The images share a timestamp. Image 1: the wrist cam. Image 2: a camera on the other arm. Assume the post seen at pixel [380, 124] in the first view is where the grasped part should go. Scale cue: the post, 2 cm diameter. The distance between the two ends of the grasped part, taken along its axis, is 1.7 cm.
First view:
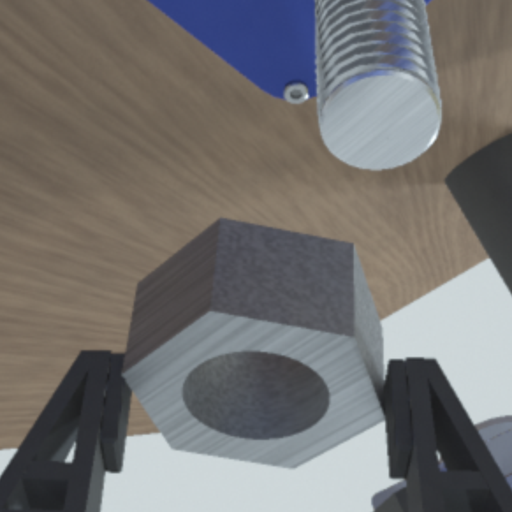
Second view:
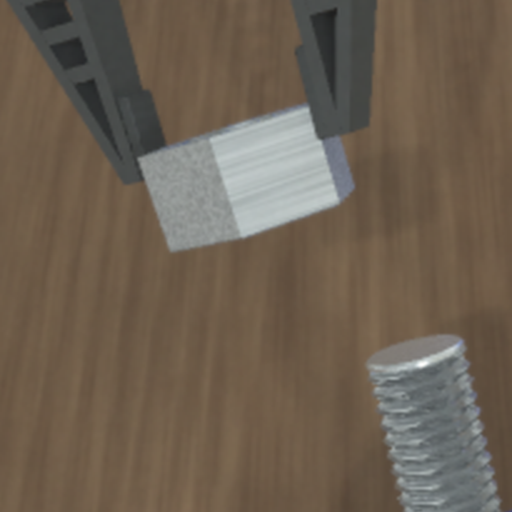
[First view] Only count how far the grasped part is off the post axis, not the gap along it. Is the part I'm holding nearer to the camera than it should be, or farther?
It's farther than it should be.
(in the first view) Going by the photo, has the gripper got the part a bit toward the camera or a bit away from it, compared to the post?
A bit away from the camera, 8.6 mm.
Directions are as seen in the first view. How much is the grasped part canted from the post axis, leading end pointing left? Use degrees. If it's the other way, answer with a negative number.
-2
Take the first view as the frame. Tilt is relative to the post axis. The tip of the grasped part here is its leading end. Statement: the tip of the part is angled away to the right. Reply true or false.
true
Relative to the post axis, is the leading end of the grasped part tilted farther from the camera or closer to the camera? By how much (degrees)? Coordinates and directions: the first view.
closer, 1°
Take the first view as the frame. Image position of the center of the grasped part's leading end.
x=262, y=304
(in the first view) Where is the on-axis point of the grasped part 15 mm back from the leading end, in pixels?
x=256, y=386
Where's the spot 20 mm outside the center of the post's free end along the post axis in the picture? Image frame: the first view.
x=388, y=208
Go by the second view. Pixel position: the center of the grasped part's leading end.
x=265, y=220
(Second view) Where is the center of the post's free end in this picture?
x=413, y=349
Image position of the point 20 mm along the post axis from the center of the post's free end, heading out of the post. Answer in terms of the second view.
x=388, y=246
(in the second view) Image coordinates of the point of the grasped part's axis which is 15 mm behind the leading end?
x=238, y=138
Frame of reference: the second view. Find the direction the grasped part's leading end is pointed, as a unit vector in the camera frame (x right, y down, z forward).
[0.28, 0.89, 0.35]
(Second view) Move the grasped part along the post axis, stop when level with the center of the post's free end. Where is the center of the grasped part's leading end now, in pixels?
x=307, y=377
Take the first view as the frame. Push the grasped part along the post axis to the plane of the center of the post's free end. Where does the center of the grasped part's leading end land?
x=264, y=172
